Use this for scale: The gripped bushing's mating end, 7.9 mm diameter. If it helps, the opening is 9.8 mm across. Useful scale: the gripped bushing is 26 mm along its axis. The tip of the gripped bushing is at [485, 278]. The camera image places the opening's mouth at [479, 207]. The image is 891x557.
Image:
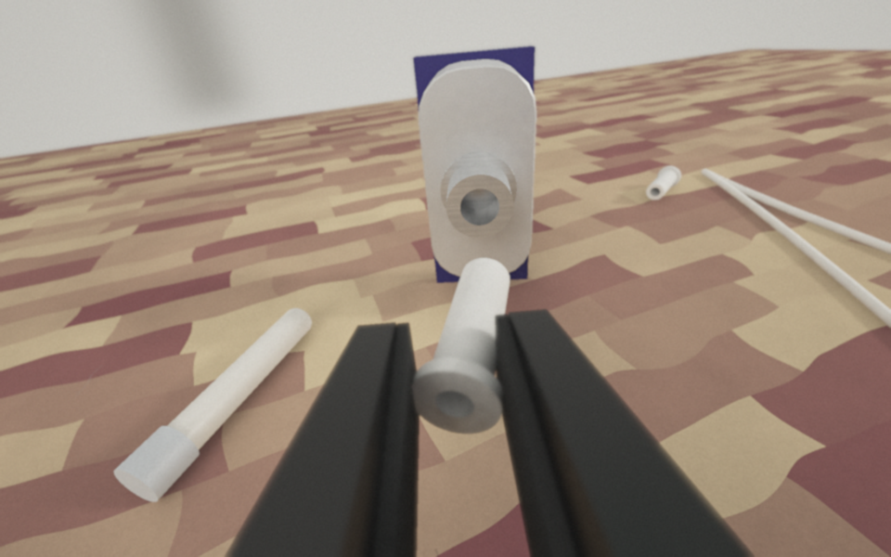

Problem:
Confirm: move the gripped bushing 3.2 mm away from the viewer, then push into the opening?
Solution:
Not yet. Swing the gripped bushing's rear end 10° to the right, pivoting on its tip. Then make that move, and slide it straight in.
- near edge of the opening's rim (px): [478, 188]
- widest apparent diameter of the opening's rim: 39 px
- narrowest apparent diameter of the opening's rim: 36 px
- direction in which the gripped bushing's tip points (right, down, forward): [0.22, -0.55, 0.80]
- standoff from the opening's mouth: 38.3 mm
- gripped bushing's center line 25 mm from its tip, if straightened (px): [494, 396]
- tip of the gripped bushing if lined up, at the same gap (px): [486, 294]
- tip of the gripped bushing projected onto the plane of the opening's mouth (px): [479, 195]
